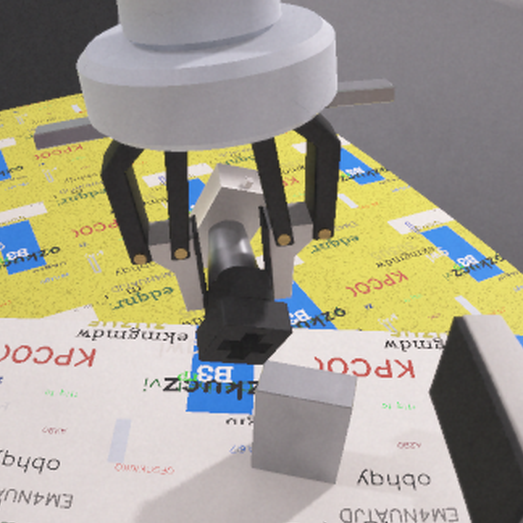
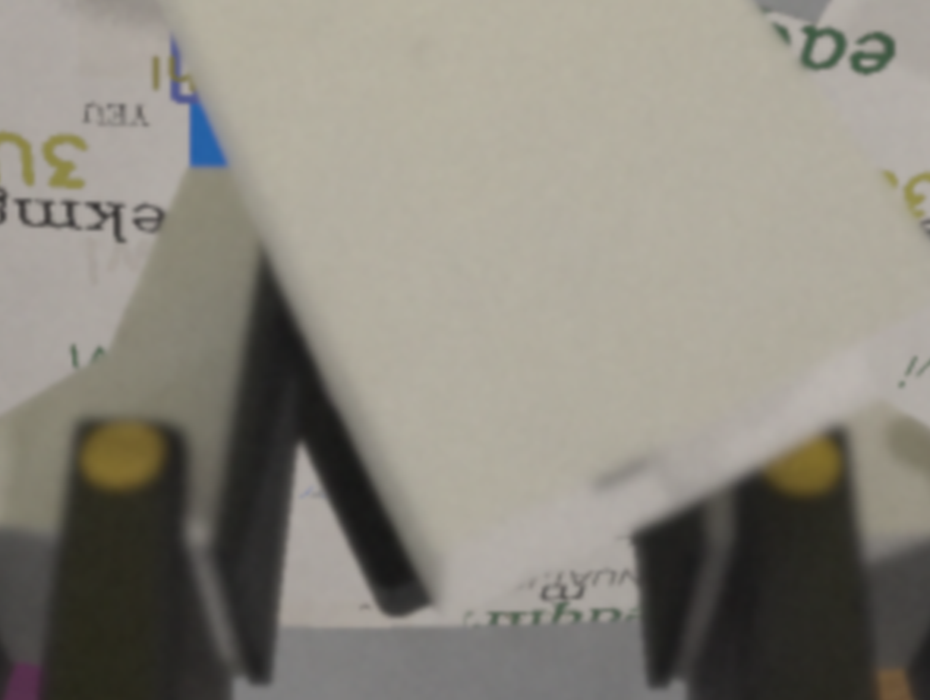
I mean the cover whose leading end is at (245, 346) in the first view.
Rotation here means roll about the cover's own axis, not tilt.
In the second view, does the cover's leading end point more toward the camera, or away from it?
Away
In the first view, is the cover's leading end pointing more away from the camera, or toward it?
Toward
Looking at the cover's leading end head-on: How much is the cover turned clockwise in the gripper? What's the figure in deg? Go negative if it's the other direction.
+26
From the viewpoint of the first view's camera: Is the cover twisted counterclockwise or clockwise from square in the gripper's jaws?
Clockwise
